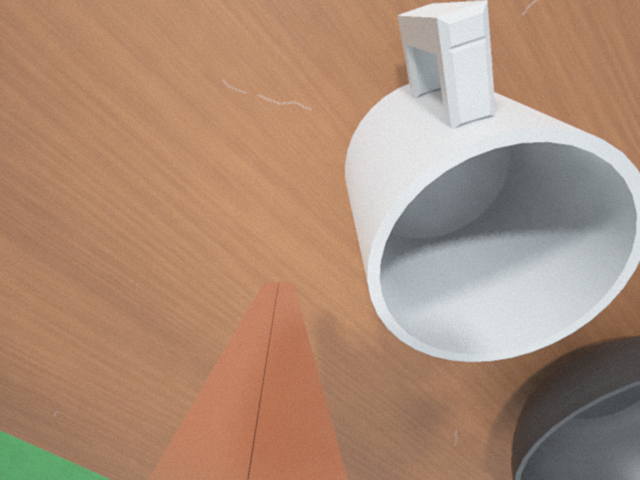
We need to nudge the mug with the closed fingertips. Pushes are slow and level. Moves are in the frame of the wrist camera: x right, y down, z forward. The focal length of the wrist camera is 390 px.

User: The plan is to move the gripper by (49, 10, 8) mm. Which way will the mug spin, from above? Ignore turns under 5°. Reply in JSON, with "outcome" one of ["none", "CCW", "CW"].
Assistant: {"outcome": "CCW"}
